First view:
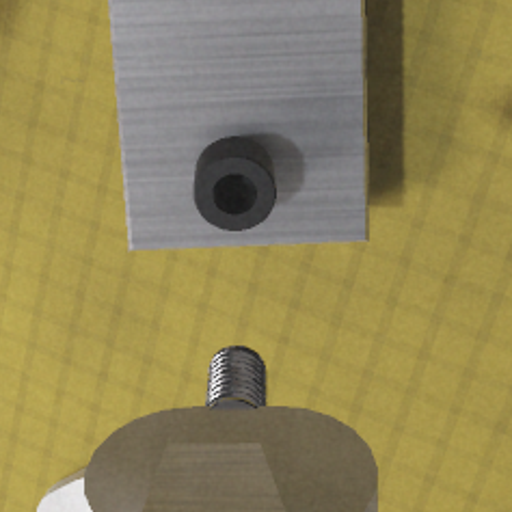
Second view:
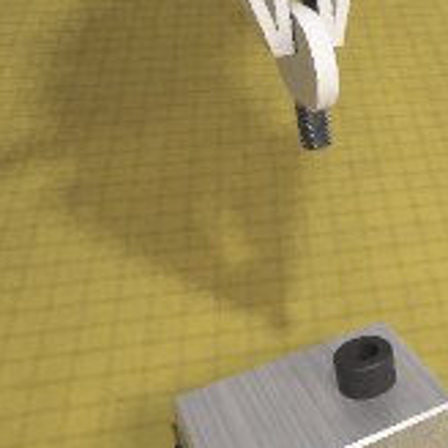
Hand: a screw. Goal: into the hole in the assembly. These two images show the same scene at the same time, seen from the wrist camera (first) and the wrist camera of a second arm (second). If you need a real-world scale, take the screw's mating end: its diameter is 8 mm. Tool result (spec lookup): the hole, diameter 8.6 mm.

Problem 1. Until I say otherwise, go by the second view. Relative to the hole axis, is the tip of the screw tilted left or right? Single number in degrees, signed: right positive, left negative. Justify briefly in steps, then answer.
Tip at [317, 144]
30 mm back along its center line: [297, 26]
If it were straight, that would be at [298, 25]
The difference has a component of 0.7 px left
At about 4.4 px/mm, that's 0.7 / 4.4 = 0.2 mm
Its back end leans asin(0.2 / 30) = 0° that way
=> 0

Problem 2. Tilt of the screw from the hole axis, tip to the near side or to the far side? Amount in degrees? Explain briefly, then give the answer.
If it were straight, the screw would be seen about 71° from end-on
It's seen about 68° from end-on
Its back end leans 71 - 68 = 3° to the near side, so its tip points to the far side
=> 3° to the far side

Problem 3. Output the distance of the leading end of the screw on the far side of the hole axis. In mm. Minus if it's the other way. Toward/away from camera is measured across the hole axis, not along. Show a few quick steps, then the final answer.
The second view: tip at [317, 144], hole at [362, 351]
The first view: tip at [237, 369], hole at [234, 194]
Let g be the gap along the axis, d the offset away from the second view's camera, and s the offset to the right in the second view
s ≈ -3.4 mm
In the second view it looks 50.6 mm out along the axis: 0.84 g + 0.54 d = 50.6
In the first view it looks 0.5 mm across the axis (right is positive): 0.97 d - 0.24 s = 0.5
Solving: g = 60.4 mm, d = -0.3 mm
=> -0.3
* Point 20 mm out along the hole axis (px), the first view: [234, 245]
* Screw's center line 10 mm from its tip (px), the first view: [235, 416]
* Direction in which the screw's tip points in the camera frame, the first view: [0.05, -0.25, 0.97]
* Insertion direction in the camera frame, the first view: [0.02, -0.26, 0.96]
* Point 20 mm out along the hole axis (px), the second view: [352, 286]
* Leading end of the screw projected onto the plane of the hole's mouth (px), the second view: [350, 355]
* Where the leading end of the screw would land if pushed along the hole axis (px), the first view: [237, 178]
